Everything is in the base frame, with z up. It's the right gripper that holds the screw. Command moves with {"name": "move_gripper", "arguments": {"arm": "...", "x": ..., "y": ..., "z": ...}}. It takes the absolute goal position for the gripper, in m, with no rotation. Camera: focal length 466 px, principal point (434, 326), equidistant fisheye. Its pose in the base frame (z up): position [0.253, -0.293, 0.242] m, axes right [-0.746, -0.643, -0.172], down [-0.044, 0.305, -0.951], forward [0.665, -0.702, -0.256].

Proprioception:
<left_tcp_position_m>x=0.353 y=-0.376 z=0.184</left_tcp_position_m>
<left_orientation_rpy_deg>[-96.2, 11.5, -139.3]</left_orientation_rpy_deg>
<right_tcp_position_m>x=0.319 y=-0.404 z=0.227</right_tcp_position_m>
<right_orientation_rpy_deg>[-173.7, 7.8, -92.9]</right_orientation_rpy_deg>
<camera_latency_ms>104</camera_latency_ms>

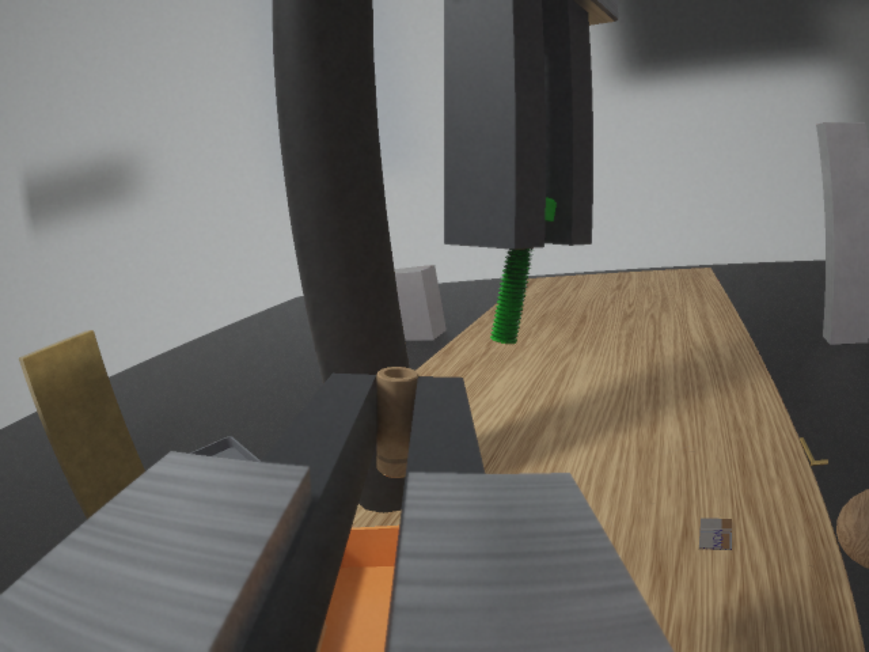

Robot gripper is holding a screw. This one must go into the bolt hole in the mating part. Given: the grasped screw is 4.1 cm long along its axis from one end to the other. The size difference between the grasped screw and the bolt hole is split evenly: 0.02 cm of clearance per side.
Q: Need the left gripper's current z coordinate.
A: 0.184
